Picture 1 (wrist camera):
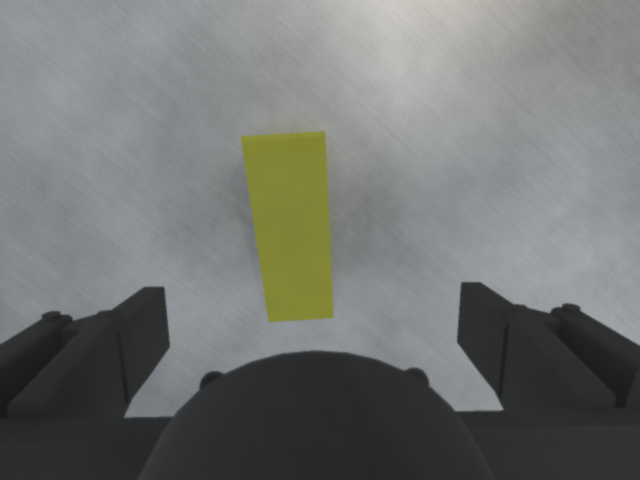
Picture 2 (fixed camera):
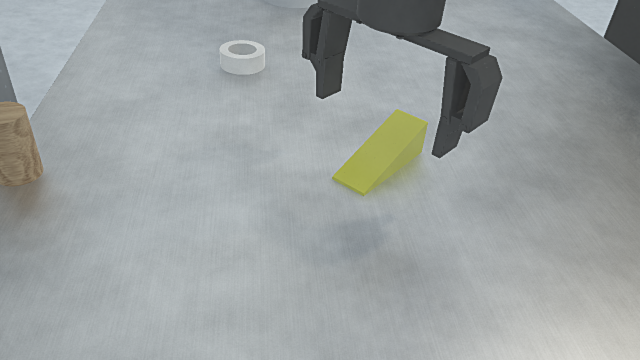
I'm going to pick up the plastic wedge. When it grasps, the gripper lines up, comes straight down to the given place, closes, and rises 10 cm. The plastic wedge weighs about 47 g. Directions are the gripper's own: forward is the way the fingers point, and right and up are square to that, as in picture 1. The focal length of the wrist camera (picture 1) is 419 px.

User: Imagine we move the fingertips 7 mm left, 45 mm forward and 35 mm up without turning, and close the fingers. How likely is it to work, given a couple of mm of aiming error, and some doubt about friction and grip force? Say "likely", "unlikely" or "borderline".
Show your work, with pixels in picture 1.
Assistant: Open fingertips: (179, 204) and (414, 202)
Their height above the table: 12 mm
Way in: clear.
The fingers overlap it by 15 mm from their tips.
Width at the pads: 32 mm
Once gripped, the pads press on it head-on.
Weight: about 47 g
Center of mass: (291, 209), 3 mm horizontally from the middle of where it's gripped
The pads can hold that.
Answer: likely
